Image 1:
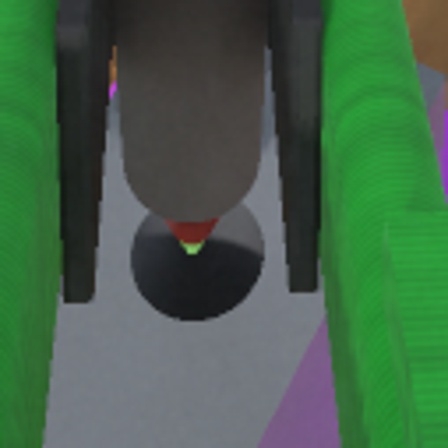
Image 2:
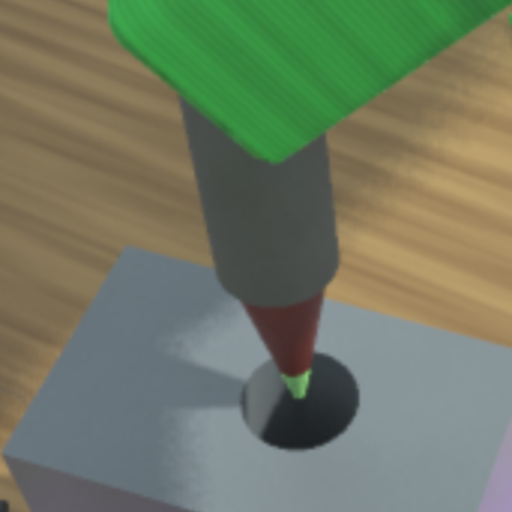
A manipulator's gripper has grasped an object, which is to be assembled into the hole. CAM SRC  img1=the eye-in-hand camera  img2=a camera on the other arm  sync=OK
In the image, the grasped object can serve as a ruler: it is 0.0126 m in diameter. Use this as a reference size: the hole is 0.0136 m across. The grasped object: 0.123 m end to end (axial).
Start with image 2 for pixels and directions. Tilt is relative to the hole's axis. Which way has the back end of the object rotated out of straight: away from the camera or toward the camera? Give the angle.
Away from the camera, 5°

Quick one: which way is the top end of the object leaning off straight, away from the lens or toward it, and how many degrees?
Away from the lens, 5°
